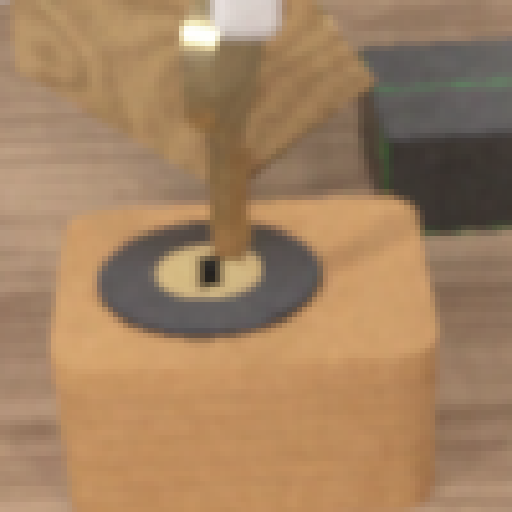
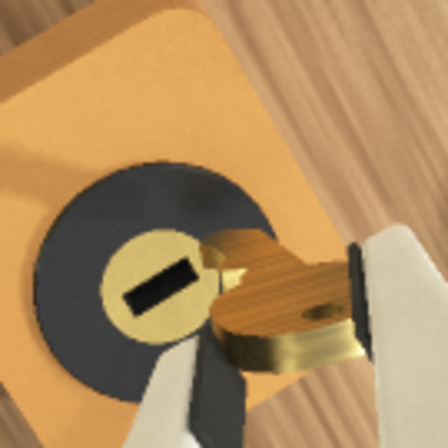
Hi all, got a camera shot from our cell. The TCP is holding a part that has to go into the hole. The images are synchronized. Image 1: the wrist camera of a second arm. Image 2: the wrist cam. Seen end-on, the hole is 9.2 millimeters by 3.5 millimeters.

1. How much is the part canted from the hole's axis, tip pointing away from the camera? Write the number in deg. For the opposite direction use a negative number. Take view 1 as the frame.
+10
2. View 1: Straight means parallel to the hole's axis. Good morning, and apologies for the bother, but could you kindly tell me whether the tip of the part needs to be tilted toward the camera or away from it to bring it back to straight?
Toward
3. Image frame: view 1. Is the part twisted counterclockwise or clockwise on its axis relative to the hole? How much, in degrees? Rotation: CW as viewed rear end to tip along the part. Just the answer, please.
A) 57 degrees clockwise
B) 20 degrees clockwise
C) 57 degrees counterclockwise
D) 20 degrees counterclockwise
B
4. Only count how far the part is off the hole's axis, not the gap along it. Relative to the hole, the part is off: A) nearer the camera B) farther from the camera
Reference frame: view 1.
A
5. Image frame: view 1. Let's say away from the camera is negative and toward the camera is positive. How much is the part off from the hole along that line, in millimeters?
+9.2 mm
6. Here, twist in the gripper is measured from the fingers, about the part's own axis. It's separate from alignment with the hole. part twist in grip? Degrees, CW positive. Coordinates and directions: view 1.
+23°
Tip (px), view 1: (234, 255)
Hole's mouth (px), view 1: (209, 271)
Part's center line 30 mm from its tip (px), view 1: (224, 48)
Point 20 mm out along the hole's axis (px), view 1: (199, 131)
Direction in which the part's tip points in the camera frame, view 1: [0.03, 0.63, 0.78]
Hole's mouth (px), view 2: (160, 286)
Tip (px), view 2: (219, 243)
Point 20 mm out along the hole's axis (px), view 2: (181, 354)
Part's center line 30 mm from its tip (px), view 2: (306, 314)
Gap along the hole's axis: 7.0 mm
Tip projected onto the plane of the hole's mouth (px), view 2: (210, 223)
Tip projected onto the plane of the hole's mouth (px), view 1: (237, 304)
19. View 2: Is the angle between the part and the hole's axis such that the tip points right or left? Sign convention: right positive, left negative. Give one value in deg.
-10
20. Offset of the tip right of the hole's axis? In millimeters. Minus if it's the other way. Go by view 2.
+8.3
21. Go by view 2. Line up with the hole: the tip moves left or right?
Left
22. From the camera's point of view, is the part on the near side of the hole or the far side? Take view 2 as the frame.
The near side.
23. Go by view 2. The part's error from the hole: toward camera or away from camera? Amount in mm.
Toward camera, 5.3 mm.
